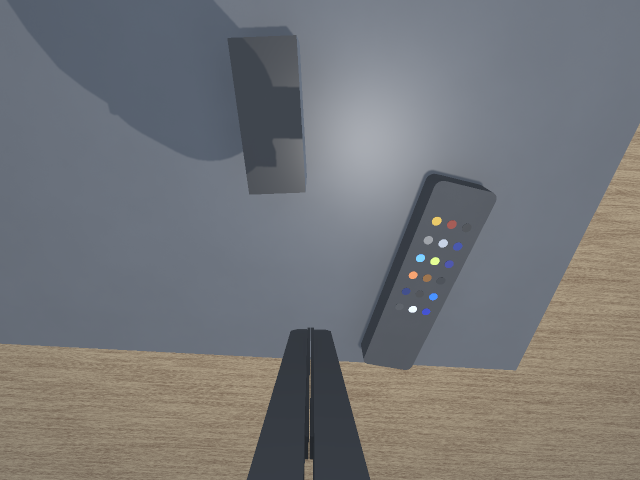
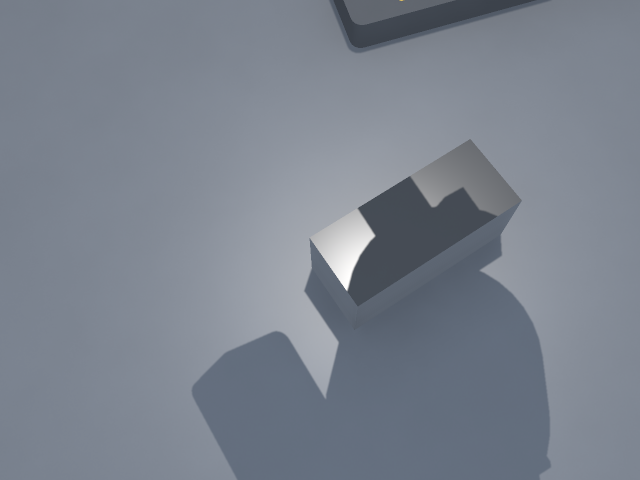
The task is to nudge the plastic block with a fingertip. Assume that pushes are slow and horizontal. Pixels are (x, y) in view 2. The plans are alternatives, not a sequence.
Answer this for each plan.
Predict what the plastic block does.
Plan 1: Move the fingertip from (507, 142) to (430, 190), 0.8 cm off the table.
It slides, and turns counterclockwise by about 5° (seen from above).
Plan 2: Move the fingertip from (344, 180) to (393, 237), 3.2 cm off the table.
It slides, and turns counterclockwise by about 20° (seen from above).
